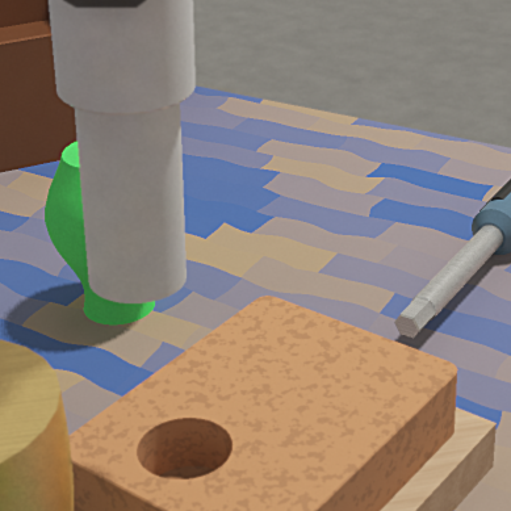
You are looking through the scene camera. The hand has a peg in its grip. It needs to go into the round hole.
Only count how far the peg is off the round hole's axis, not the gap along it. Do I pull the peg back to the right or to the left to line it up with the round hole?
right
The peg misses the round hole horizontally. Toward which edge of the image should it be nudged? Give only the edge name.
right
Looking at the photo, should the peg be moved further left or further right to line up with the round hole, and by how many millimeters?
Further right, 6 mm
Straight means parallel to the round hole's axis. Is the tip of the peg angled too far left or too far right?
Too far left
